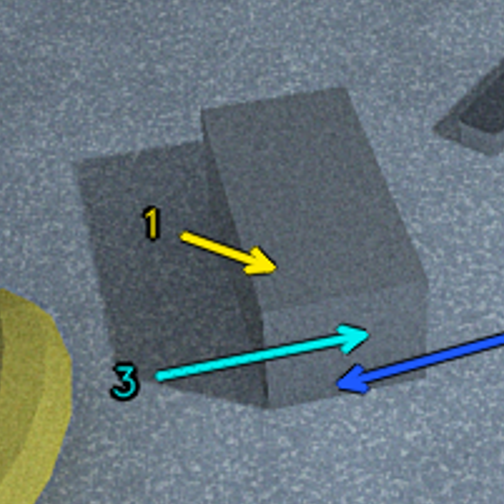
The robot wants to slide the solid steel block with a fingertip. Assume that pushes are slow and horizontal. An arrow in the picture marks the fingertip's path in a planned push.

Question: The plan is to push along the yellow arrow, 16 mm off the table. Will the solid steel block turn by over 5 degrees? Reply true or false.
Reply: true
